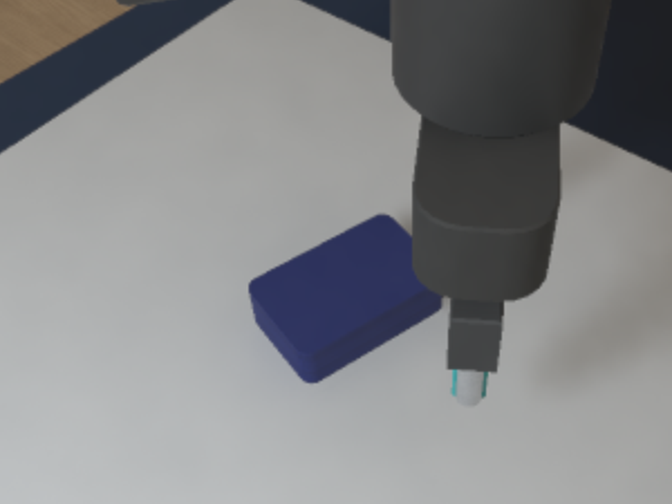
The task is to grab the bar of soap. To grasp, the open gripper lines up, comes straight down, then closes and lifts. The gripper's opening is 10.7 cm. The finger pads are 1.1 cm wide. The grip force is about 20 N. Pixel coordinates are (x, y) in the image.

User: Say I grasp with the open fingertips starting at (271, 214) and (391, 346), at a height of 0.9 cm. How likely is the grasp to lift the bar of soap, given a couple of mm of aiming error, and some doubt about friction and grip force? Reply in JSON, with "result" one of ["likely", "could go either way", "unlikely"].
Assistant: {"result": "likely"}
